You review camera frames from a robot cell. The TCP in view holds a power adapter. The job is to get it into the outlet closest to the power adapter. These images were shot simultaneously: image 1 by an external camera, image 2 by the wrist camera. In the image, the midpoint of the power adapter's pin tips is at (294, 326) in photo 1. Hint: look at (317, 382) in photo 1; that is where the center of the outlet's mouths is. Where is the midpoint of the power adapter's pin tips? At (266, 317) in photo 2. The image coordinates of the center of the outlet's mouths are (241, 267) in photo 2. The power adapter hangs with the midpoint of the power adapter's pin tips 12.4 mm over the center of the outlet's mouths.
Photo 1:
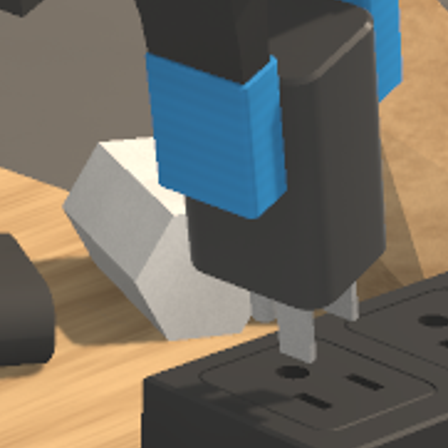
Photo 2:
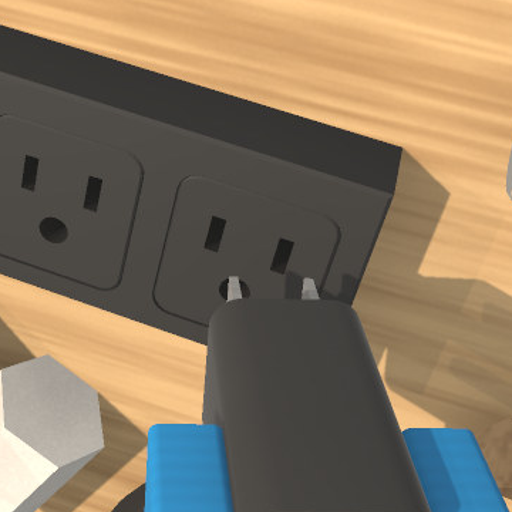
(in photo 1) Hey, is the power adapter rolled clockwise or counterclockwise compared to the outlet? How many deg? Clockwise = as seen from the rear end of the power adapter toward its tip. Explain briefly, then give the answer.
Across its tip, its midline runs from (254, 311) to (334, 341)
Matched to the outlet, that would run from (259, 307) to (329, 345)
So it's rolled about 9° counterclockwise
So: Counterclockwise, 9°

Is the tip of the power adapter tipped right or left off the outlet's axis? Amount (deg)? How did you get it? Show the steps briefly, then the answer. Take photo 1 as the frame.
Tip at (294, 326)
50 mm back along its center line: (274, 84)
If it were straight, that would be at (309, 41)
The difference has a component of 31.8 px left
At about 6.19 px/mm, that's 31.8 / 6.19 = 5.1 mm
Its rear end leans asin(5.1 / 50) = 6° that way, so its tip points right
So: Right, 6°

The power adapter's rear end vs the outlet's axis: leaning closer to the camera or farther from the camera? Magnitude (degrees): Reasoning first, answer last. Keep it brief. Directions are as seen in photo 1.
If it were straight, the power adapter would be seen about 68° from end-on
It's seen about 51° from end-on
Its rear end leans 68 - 51 = 17° closer to the camera, so its tip points farther from the camera
So: Closer, 17°

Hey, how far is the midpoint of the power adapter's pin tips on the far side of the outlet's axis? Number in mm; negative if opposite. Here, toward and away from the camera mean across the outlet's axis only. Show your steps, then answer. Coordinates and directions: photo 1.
Photo 1: tip at (294, 326), outlet at (317, 382)
Photo 2: tip at (266, 317), outlet at (241, 267)
Let g be the gap along the axis, d the offset away from photo 1's camera, and s the offset to the right in photo 1
s ≈ -4.4 mm
In photo 1 it looks 9.2 mm out along the axis: 0.92 g + 0.39 d = 9.2
In photo 2 it looks 7.0 mm across the axis (right is positive): -0.69 d - 0.72 s = 7.0
Solving: g = 12.4 mm, d = -5.6 mm
So: -5.6

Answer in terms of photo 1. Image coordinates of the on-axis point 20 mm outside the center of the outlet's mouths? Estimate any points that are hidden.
(323, 273)

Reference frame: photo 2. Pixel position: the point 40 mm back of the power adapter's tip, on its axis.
(303, 480)

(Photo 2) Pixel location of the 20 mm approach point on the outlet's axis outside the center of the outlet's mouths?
(216, 332)

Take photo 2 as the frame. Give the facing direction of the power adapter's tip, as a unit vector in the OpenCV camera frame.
[-0.01, -0.44, 0.90]

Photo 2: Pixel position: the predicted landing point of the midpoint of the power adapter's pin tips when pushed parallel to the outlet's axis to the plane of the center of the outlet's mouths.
(279, 277)

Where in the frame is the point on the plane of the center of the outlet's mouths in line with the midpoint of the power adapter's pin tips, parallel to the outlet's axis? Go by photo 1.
(290, 393)

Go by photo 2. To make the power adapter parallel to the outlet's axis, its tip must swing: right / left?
Right

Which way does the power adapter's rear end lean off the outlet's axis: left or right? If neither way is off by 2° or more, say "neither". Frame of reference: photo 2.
Right
